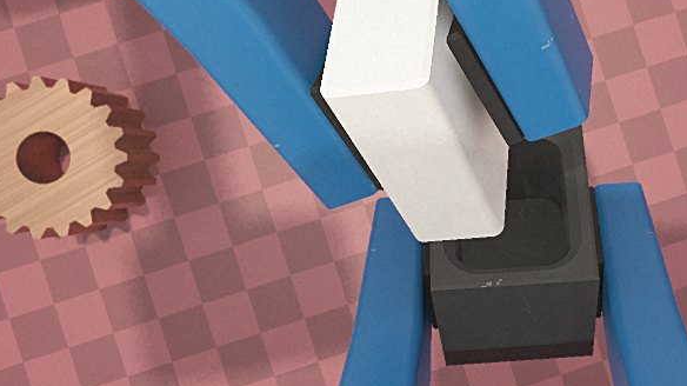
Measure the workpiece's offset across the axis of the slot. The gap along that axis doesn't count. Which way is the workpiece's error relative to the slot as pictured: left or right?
Left
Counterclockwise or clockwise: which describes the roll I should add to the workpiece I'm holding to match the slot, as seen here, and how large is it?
Counterclockwise, 6°.
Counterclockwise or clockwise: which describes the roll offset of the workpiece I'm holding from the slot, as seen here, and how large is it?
Clockwise, 6°.
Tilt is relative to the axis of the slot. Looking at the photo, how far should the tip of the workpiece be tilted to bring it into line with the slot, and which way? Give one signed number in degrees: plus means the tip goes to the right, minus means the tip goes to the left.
-12°
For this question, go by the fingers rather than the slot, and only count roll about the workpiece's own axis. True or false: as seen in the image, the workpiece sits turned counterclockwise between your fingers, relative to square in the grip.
False
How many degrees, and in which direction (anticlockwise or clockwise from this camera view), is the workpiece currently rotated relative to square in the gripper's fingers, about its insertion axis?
6°, clockwise
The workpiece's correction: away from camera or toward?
Away from the camera.
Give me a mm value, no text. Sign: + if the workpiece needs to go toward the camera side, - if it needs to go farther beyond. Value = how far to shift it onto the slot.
-5.5
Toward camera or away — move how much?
5.5 mm away from the camera.
